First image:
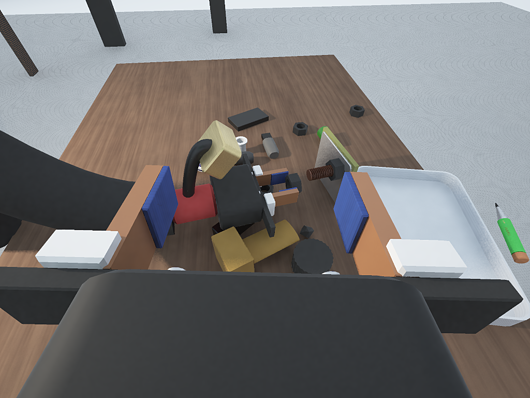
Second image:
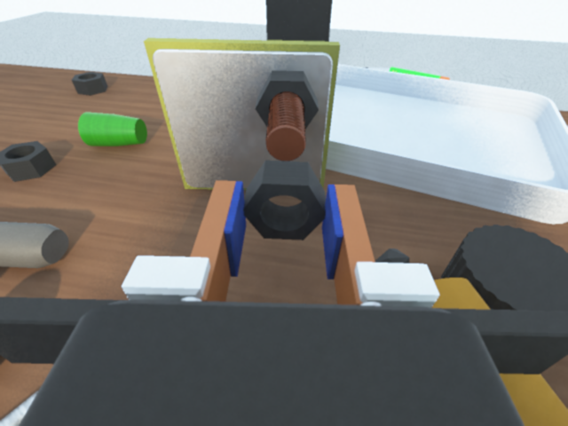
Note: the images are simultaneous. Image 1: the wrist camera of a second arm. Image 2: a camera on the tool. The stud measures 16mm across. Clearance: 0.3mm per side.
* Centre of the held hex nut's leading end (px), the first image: [298, 183]
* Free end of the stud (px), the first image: [308, 175]
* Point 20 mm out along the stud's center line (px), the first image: [294, 178]
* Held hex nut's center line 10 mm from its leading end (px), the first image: [291, 184]
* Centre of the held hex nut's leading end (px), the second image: [285, 189]
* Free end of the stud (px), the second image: [285, 144]
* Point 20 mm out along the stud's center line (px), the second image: [284, 175]
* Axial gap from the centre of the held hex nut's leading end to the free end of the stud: 14.0 mm
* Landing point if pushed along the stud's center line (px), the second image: [286, 168]
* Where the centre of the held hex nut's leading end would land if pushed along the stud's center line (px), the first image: [307, 181]

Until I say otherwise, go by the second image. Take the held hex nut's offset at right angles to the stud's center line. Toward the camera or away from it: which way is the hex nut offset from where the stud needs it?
Away

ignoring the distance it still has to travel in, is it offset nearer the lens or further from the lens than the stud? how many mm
further from the lens, 10.9 mm

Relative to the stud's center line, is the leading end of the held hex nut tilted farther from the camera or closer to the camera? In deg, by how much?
0 degrees
